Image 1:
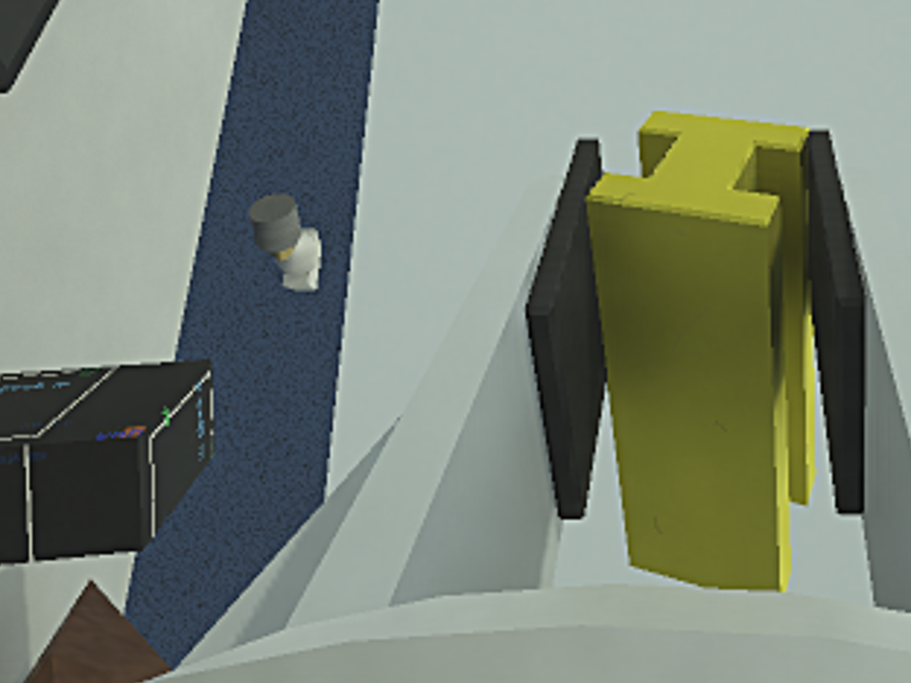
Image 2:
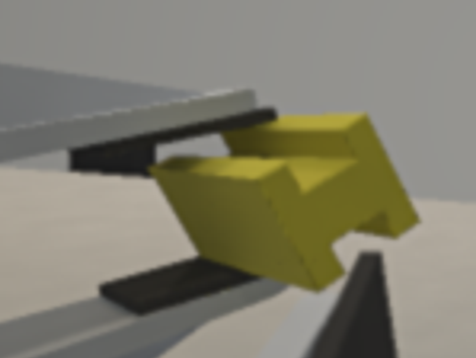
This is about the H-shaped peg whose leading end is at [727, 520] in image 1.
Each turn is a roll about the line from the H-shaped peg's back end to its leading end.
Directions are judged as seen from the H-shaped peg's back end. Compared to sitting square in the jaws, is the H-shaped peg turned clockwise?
Yes
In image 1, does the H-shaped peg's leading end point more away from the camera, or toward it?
Away
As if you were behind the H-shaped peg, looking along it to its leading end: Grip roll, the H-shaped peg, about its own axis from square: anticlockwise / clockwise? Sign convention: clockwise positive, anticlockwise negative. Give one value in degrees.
17
